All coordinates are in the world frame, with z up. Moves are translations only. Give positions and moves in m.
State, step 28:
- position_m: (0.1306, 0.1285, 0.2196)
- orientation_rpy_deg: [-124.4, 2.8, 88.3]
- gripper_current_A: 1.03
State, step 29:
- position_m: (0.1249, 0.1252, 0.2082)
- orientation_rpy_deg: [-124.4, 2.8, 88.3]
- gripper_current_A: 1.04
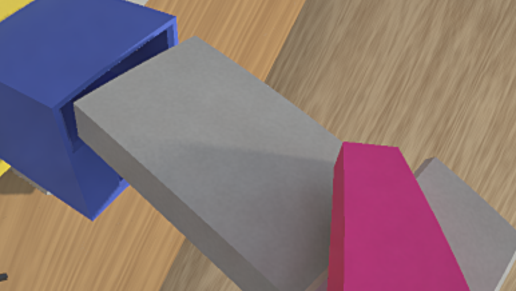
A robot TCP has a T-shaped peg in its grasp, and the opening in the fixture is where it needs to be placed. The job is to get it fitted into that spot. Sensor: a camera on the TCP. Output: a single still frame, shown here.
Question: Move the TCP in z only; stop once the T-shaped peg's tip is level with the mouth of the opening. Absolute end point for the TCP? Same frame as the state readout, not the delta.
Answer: (0.1249, 0.1252, 0.2051)

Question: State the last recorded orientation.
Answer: [-124.4, 2.8, 88.3]
